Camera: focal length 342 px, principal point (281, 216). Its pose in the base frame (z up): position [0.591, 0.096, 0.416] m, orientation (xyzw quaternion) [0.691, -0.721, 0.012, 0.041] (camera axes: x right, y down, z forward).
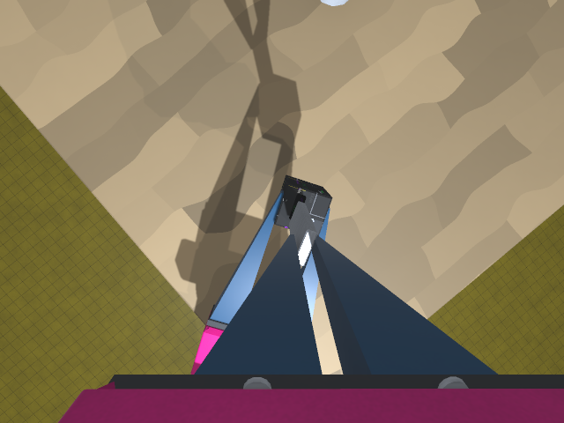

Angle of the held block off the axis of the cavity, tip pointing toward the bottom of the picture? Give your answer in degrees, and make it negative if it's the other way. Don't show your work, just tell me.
0.0
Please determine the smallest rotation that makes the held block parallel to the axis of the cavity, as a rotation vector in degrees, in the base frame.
[0, 0, 0]
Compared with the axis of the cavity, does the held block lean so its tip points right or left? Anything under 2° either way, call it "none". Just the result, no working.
none
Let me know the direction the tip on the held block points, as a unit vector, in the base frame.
[0.19, -0.07, -0.98]
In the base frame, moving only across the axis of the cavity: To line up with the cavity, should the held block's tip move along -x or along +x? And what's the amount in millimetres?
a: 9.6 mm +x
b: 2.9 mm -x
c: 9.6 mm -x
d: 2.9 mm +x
d
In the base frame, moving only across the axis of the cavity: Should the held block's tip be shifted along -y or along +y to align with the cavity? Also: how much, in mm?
-y, 0.9 mm
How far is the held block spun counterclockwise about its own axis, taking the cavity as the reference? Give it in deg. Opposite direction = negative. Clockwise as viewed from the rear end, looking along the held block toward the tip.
-3.3
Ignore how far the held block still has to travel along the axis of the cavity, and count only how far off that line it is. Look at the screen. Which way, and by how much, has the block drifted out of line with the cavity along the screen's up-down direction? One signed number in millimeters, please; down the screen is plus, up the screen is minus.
+2.9 mm
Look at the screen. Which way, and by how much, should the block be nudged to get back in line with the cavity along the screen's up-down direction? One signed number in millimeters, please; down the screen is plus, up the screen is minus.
-2.9 mm
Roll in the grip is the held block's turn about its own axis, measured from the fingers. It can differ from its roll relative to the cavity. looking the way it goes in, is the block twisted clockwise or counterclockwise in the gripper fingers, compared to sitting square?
clockwise
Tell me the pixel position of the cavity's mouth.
(297, 207)
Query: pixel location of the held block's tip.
(297, 214)
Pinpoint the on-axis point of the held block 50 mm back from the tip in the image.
(302, 234)
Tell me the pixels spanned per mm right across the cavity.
1.4
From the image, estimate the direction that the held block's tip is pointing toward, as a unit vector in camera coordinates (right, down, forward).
[-0.01, -0.23, 0.97]
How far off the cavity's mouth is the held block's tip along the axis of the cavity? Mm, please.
Can't tell exactly when looking along the axis: probably 0 to 21 mm. A look from the side would help.
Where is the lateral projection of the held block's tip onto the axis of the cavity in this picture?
(298, 210)
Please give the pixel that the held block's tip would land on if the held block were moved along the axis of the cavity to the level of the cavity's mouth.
(296, 211)
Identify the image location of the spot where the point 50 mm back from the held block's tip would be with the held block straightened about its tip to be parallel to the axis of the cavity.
(302, 234)
